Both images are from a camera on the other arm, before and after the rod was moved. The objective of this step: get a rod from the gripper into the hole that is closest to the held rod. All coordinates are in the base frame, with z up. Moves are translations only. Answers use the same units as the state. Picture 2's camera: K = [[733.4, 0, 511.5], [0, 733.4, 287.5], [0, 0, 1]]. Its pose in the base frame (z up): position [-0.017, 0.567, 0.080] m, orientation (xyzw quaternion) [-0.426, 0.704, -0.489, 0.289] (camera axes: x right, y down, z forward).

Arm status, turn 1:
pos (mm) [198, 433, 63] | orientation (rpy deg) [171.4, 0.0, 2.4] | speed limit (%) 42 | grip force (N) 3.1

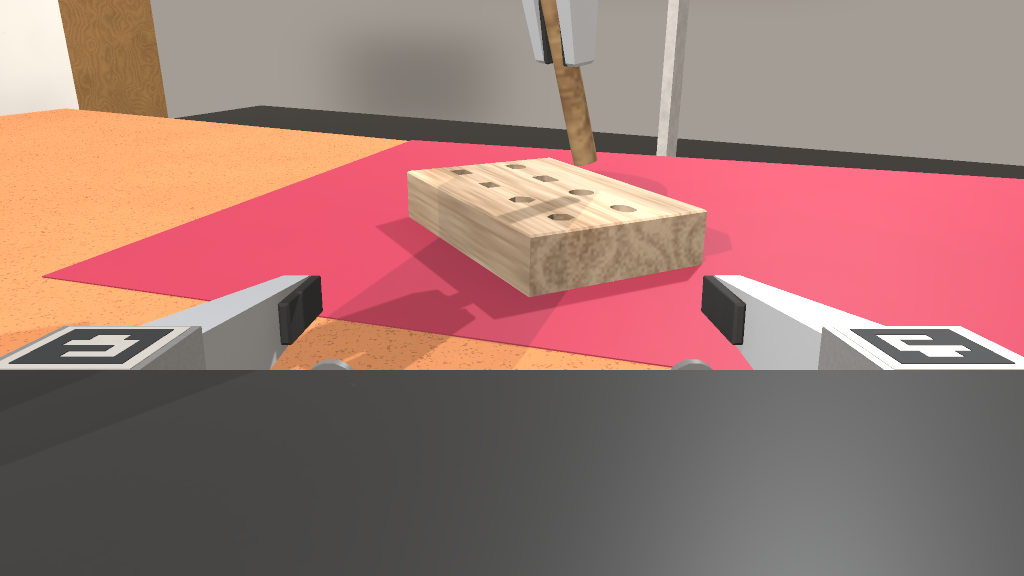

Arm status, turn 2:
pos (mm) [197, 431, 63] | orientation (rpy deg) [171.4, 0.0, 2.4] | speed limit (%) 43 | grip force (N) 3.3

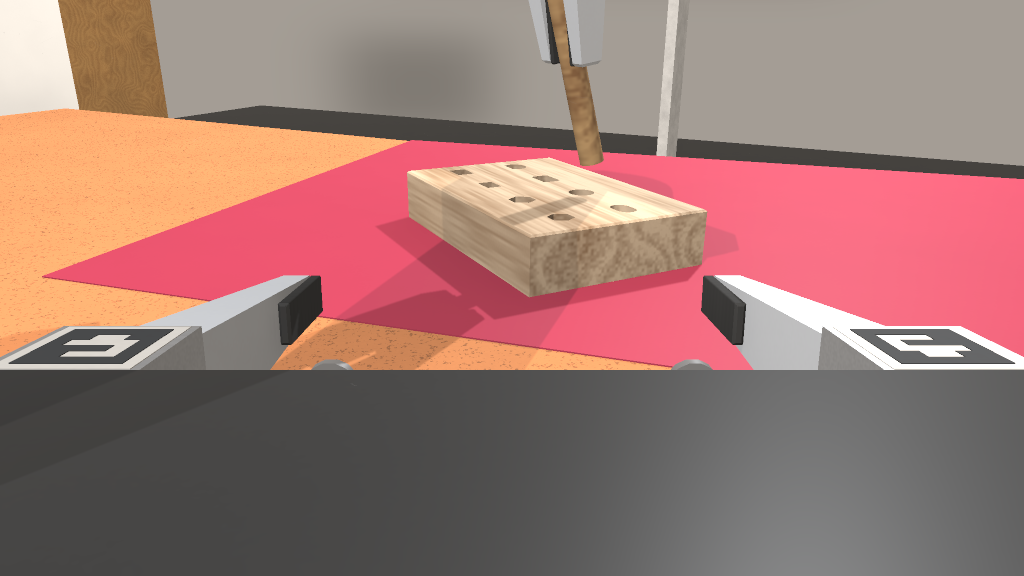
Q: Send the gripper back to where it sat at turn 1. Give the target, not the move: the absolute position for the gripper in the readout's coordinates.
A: [198, 433, 63]

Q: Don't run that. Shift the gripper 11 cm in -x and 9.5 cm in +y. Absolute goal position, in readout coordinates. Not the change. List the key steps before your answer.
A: Now at [197, 431, 63]
Move by [-110, 95, 0]
x: 197 - 110 = 87
y: 431 + 95 = 526
z: 63 + 0 = 63
So: [87, 526, 63]

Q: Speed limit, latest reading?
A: 43%
